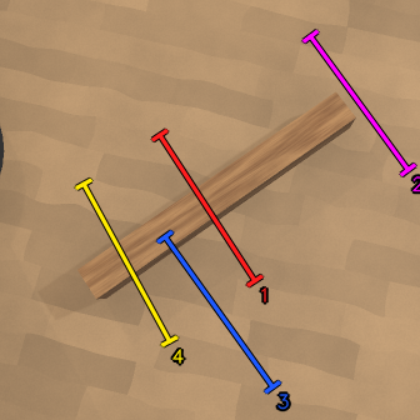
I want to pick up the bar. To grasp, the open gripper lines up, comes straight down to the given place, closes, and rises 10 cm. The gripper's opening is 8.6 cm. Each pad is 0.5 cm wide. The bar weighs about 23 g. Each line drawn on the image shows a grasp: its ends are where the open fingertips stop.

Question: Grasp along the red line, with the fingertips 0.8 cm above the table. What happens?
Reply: It's held firmly, and lifts cleanly.
